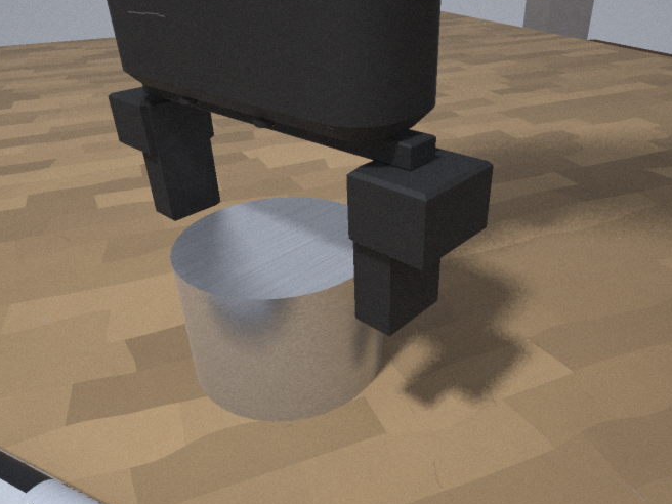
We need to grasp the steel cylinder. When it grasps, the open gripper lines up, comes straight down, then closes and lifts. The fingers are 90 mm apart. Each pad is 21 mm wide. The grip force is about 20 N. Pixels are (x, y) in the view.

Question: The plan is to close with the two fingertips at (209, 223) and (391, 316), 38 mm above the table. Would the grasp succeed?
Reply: Yes.
